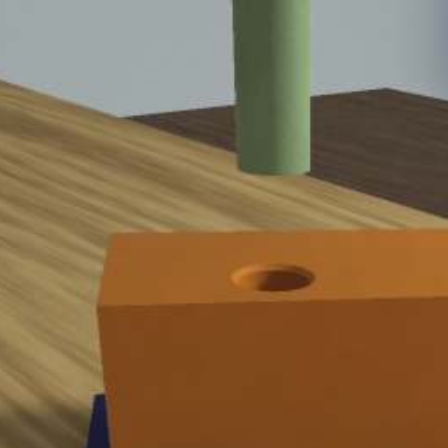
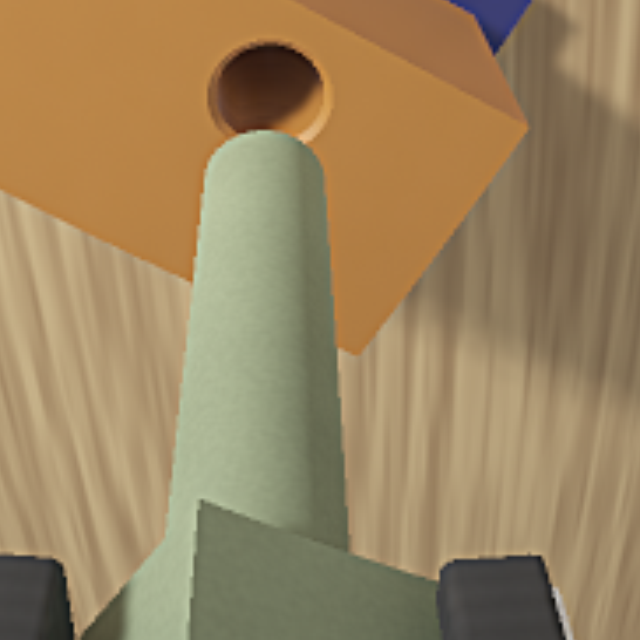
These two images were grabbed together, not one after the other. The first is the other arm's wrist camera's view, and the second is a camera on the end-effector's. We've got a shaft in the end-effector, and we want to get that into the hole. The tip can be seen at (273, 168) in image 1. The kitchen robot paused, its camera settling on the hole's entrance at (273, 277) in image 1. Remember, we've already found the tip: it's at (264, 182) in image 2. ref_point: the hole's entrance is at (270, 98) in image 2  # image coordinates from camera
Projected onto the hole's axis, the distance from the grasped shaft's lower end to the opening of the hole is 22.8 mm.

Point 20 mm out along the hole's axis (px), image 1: (273, 183)
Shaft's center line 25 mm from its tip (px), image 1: (272, 37)
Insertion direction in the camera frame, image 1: [-0.04, 0.89, 0.46]
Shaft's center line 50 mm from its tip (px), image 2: (258, 480)
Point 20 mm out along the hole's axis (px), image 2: (271, 165)
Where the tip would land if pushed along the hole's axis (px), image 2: (263, 103)
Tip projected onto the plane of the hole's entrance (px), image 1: (274, 275)
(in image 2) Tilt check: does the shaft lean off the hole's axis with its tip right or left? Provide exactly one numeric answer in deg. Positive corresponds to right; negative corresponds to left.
1
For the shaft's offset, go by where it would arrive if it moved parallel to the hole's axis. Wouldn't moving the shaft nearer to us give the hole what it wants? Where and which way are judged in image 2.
Yes
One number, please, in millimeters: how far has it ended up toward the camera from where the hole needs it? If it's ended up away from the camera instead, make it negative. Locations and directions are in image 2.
-0.9 mm
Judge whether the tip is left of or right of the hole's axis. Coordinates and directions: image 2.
Left
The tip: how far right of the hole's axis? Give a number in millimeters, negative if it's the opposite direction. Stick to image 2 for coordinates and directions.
-0.9
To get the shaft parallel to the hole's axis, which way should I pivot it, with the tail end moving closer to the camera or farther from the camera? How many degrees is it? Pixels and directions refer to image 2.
Closer, 2°
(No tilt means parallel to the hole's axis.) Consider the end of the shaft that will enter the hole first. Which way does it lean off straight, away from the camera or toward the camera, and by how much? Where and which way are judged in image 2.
Toward the camera, 2°
